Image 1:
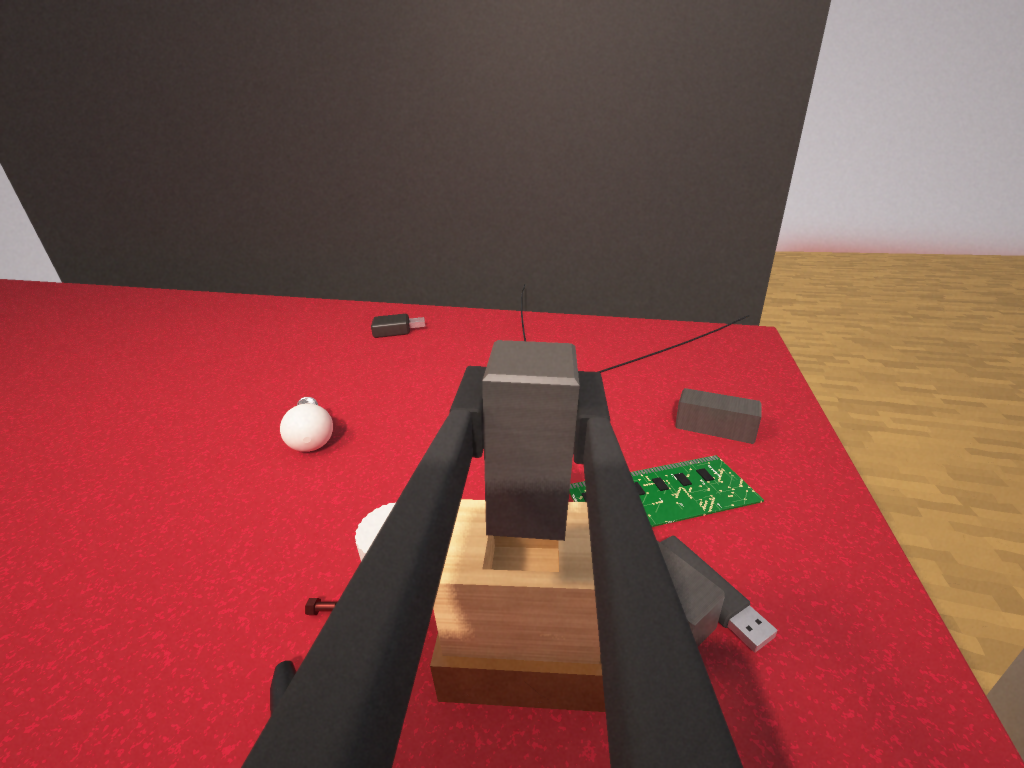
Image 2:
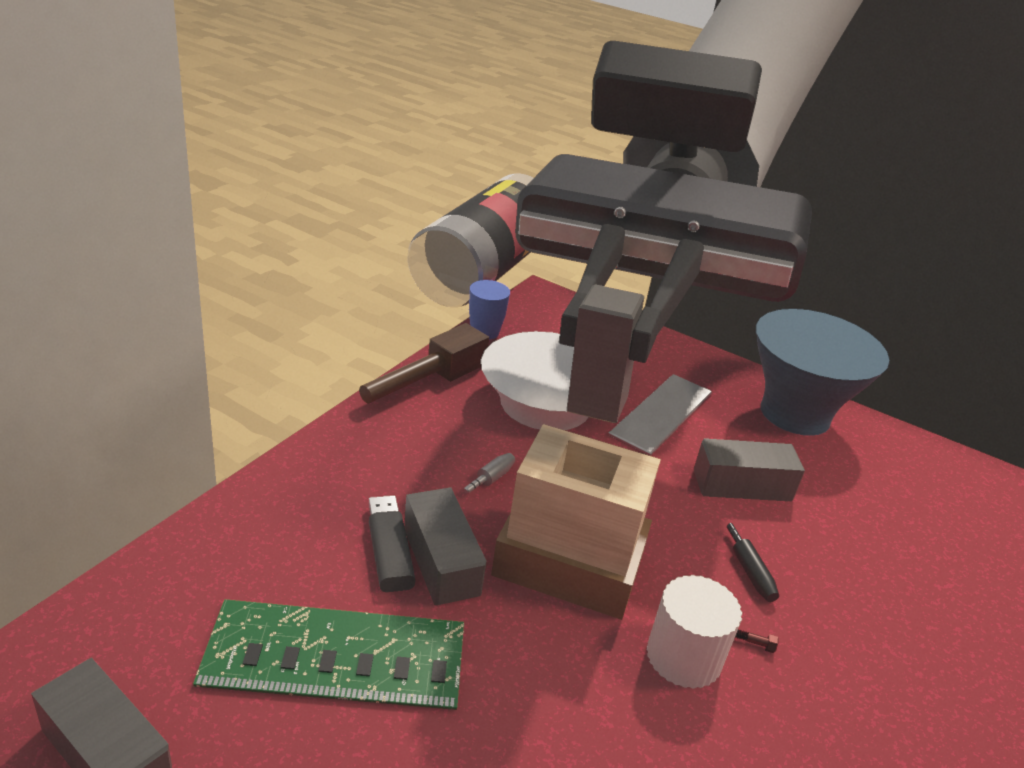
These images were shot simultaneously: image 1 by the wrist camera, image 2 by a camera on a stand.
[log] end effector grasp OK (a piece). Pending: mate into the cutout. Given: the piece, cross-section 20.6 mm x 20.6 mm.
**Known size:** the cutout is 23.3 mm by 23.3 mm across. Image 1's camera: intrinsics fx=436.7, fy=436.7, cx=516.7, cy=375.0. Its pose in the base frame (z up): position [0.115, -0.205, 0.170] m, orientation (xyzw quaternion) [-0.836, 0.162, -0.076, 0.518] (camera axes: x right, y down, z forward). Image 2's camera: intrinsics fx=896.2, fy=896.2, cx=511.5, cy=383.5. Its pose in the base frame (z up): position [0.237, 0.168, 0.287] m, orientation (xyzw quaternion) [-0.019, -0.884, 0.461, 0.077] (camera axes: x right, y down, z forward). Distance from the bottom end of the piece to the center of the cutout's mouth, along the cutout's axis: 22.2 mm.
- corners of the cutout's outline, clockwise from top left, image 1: [491, 513], [558, 515], [559, 572], [482, 569]
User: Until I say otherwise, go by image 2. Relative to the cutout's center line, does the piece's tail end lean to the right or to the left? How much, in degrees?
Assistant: 3.2 degrees left
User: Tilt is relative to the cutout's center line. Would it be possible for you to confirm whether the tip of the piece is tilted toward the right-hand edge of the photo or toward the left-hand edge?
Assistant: It is tilted toward the right-hand edge.
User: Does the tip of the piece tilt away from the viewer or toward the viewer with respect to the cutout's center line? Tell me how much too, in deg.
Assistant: 1.3 degrees toward
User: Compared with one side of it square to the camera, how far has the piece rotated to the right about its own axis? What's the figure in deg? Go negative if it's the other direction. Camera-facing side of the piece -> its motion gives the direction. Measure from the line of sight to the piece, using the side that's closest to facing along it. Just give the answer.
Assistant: -9.4
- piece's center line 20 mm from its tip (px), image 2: [603, 363]
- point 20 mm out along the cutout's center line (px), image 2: [596, 425]
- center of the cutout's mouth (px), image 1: [522, 540]
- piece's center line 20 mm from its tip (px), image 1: [529, 455]
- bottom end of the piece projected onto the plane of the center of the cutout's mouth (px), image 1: [529, 566]
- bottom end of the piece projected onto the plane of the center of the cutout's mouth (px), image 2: [588, 448]
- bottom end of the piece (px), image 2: [597, 405]
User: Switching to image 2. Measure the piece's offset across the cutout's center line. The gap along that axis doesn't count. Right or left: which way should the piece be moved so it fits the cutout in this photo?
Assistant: right
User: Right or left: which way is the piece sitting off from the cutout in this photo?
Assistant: left
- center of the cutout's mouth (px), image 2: [588, 464]
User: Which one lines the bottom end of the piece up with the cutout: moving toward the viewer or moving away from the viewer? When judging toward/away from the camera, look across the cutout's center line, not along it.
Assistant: toward
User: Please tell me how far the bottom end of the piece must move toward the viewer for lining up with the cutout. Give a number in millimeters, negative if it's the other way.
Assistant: 10
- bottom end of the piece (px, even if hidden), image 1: [527, 511]
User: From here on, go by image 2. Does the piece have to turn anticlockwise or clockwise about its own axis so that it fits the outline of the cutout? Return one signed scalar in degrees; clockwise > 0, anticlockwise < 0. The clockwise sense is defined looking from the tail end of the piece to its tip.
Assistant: 0.0
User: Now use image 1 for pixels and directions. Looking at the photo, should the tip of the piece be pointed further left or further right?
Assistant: It should be pointed further right.
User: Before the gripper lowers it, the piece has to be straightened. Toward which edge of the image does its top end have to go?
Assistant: Left
